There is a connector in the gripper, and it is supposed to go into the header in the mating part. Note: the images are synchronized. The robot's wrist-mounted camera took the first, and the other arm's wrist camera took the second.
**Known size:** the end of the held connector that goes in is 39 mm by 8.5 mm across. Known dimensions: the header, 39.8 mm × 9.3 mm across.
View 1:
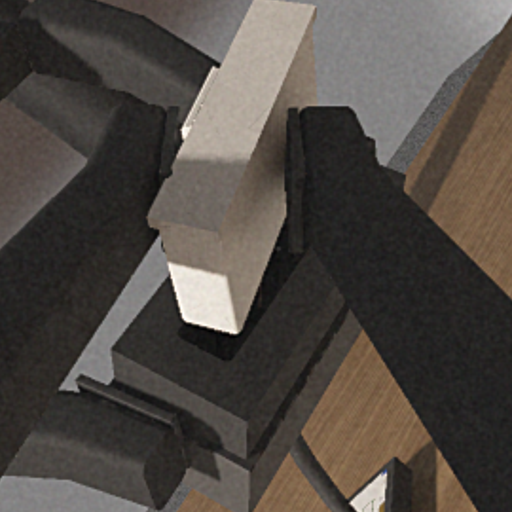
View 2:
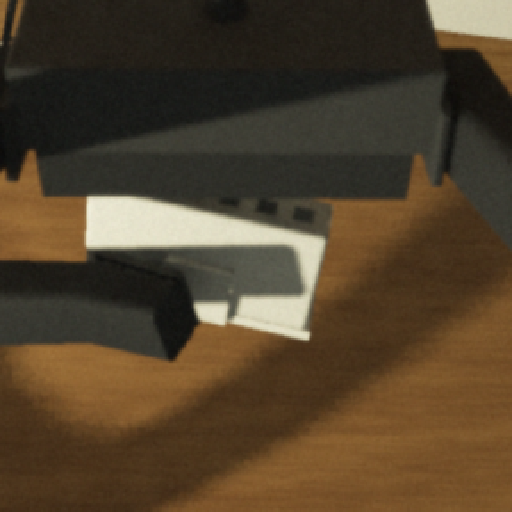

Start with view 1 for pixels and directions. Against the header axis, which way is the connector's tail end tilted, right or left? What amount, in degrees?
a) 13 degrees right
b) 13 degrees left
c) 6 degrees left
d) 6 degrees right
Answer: c

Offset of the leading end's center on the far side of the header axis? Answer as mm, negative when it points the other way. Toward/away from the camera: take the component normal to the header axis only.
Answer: -1.0

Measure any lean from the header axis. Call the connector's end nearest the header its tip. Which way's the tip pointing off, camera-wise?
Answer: Away from the camera.

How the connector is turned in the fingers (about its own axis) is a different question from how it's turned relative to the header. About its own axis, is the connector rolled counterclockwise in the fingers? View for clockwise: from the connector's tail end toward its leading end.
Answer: No

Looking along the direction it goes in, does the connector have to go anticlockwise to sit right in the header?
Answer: No
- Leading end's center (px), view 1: x=255, y=217
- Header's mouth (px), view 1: x=269, y=255
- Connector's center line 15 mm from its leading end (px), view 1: x=245, y=150
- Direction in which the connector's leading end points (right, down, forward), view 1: [0.13, 0.65, 0.75]
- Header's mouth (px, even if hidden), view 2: x=224, y=144
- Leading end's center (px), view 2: x=211, y=195
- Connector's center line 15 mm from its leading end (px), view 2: x=202, y=258
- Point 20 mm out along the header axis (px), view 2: x=223, y=228
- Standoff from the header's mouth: 10.0 mm
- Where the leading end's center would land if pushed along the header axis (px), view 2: x=211, y=151
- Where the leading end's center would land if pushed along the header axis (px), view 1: x=254, y=260

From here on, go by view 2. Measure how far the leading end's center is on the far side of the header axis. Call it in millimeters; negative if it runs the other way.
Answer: -1.5

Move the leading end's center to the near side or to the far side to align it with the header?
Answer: Far side

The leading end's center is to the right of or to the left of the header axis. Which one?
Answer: Left

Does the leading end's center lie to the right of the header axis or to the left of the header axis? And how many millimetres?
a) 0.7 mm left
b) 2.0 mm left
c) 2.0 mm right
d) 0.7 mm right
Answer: b
